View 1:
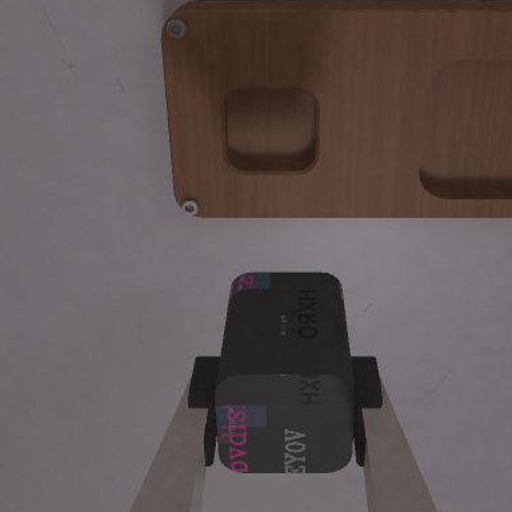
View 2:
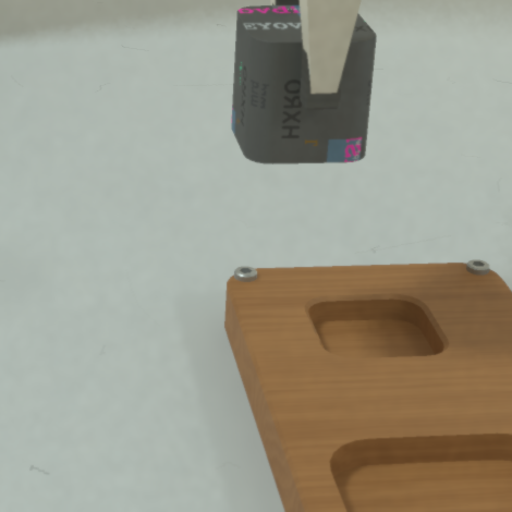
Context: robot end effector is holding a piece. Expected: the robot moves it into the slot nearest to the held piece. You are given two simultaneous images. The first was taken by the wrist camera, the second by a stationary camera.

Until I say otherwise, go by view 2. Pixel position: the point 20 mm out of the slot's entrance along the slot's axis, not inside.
(382, 250)
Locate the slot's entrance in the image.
(375, 324)
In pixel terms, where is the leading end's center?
(296, 140)
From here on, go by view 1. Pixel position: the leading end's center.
(286, 316)
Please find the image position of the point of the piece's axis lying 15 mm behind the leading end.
(285, 371)
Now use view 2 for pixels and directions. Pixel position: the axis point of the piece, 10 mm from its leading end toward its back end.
(299, 98)
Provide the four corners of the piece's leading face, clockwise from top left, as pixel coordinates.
(227, 120), (341, 118), (370, 162), (247, 164)
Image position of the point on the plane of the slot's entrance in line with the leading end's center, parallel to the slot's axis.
(282, 339)
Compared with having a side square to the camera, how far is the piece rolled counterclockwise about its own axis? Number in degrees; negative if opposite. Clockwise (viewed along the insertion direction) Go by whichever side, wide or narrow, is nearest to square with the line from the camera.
13
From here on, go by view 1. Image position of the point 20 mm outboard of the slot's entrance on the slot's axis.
(267, 165)
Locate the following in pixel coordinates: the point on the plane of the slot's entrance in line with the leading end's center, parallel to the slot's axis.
(288, 197)
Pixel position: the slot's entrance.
(270, 132)
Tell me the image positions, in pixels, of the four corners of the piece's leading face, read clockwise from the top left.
(229, 271), (343, 271), (339, 358), (233, 358)
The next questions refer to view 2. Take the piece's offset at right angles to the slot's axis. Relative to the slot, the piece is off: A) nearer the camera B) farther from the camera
A
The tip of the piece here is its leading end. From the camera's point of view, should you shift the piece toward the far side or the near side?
The far side
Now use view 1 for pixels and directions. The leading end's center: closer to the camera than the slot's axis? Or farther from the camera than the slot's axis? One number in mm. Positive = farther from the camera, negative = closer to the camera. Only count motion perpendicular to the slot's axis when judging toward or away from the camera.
24
